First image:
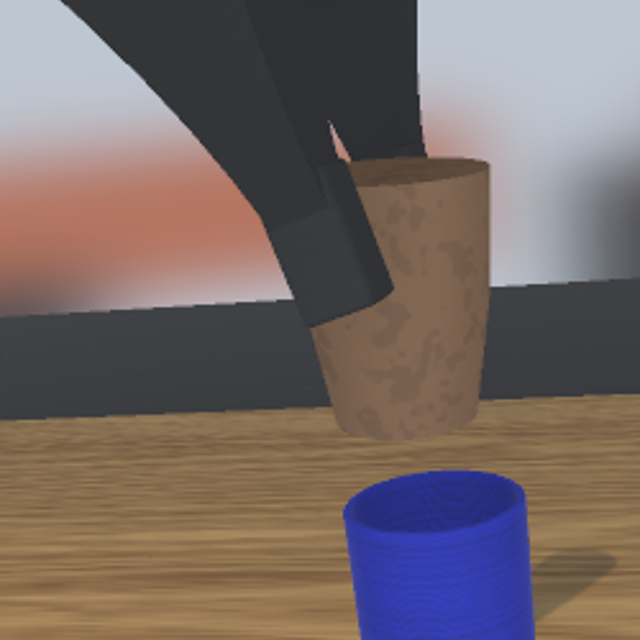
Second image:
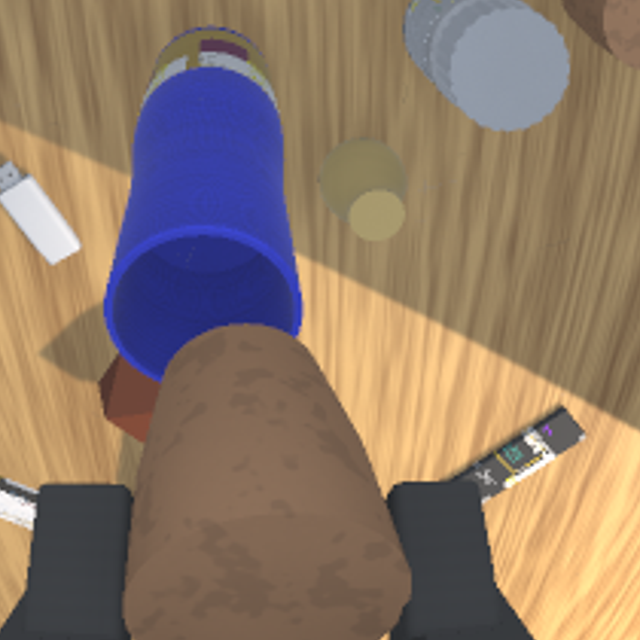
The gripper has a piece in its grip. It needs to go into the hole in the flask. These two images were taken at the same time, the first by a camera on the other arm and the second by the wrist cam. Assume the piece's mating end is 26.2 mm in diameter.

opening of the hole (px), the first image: x=434, y=499
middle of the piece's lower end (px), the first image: x=406, y=415
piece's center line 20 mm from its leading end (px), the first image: x=395, y=279
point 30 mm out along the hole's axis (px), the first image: x=414, y=309
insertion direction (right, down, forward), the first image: [0.09, 0.91, 0.41]
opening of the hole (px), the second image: x=203, y=316
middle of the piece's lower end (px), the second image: x=241, y=392
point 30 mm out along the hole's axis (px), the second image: x=198, y=465
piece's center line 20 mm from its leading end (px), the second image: x=255, y=503
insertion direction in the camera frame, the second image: [0.00, -0.60, 0.80]
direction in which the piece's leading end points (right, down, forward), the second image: [-0.05, -0.56, 0.82]
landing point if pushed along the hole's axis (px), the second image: x=239, y=323
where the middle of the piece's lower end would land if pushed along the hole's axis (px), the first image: x=417, y=511
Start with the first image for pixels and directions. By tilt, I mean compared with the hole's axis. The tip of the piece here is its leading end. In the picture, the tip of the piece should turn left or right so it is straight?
right
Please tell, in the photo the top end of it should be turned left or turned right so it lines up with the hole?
left
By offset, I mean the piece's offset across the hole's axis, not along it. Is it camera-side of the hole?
Yes.
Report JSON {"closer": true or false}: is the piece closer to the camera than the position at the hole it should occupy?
{"closer": true}
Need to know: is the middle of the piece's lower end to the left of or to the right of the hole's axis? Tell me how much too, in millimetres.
3 mm left
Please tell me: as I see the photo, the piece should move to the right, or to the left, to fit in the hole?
To the right
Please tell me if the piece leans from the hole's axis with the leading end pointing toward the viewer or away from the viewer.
away
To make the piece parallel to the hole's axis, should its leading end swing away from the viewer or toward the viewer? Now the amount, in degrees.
4 degrees toward
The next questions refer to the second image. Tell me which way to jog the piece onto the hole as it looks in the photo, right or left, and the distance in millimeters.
Left, 5 millimeters
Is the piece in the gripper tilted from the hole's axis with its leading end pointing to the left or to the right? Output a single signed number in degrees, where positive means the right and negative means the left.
-3
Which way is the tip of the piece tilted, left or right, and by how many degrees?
Left, 3 degrees
